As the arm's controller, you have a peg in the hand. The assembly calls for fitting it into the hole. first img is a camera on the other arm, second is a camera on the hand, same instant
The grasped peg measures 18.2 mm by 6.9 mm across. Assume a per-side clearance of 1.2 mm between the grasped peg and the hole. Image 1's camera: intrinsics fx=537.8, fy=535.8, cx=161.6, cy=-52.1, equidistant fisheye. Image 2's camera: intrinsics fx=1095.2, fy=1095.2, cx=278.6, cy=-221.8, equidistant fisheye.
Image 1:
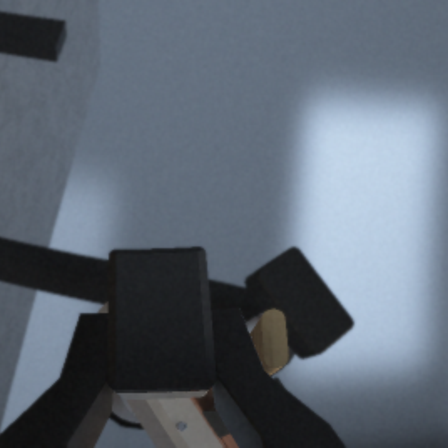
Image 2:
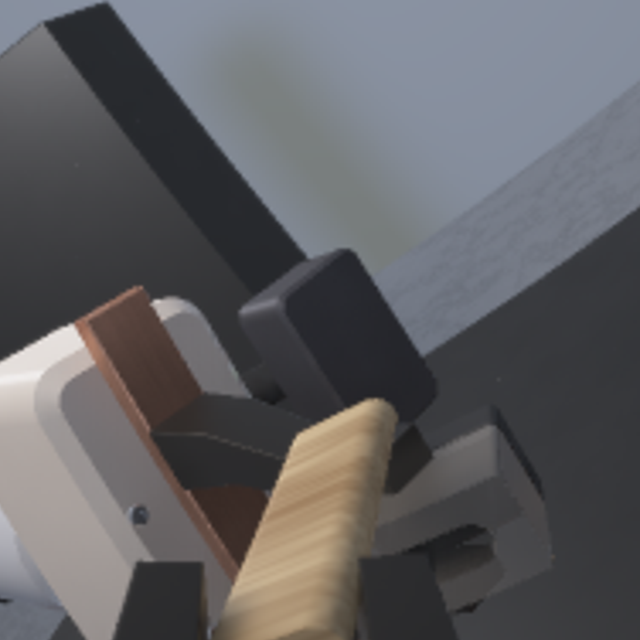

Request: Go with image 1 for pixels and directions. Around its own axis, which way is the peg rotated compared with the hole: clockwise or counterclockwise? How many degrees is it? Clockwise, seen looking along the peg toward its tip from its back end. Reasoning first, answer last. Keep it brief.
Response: Across its tip, its midline runs from [272, 309] to [277, 367]
Matched to the hole, that would run from [270, 309] to [278, 367]
So it's rolled about 3° counterclockwise
=> counterclockwise, 3°
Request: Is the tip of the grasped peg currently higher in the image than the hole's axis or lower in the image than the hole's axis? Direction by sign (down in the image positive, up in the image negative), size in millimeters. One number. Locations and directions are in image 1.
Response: -0.1
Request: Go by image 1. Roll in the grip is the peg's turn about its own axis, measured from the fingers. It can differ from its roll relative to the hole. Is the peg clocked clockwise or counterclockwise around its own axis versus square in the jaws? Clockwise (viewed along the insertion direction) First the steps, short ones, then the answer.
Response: Across its tip, its midline runs from [272, 309] to [277, 367]
Square in the fingers, that would run from [256, 314] to [293, 362]
So it's rolled about 30° counterclockwise
=> counterclockwise
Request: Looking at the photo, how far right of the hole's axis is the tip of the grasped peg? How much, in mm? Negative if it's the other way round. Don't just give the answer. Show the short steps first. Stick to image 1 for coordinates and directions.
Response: Tip at [274, 338], hole at [161, 341]
Gap along the axis ≈ 3.9 mm
Pushed straight in, it lands at [277, 335]
Its miss has a component of 116.7 px right
Scale that way ≈ 3.76 px/mm
Offset = 116.7 / 3.76 = 31.0 mm
=> 31.0
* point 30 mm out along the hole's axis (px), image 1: [162, 356]
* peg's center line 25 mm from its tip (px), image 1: [260, 353]
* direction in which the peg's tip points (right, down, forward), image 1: [0.00, -0.80, -0.60]
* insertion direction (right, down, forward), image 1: [-0.01, -0.79, -0.62]
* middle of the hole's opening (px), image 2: [439, 560]
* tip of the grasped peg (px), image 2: [344, 432]
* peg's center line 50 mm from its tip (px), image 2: [295, 591]
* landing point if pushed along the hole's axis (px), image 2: [346, 423]
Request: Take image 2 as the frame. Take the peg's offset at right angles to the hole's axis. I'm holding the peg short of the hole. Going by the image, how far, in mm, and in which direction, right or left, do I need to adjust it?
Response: 18.4 mm, right
